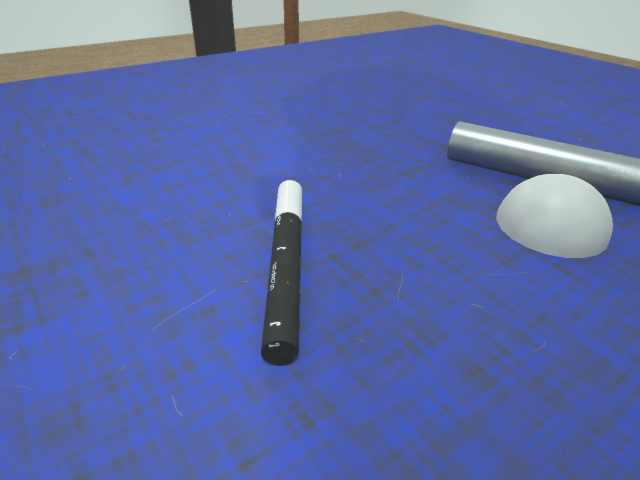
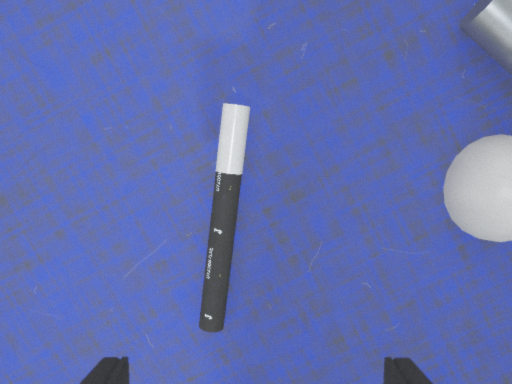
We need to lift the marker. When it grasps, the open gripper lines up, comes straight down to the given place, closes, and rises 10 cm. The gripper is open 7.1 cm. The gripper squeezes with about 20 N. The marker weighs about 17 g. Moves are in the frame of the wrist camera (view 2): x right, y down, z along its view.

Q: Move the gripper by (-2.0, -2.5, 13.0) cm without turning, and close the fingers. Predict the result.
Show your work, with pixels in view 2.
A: Open fingertips: (161, 235) and (282, 235)
Their height above the table: 2.1 cm
Way in: clear.
Between the pads: nothing. They close 0.5 cm short of it.
Answer: The fingers miss it, and close on air.

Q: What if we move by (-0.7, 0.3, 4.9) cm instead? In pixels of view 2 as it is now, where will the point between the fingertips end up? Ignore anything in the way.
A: (238, 325)
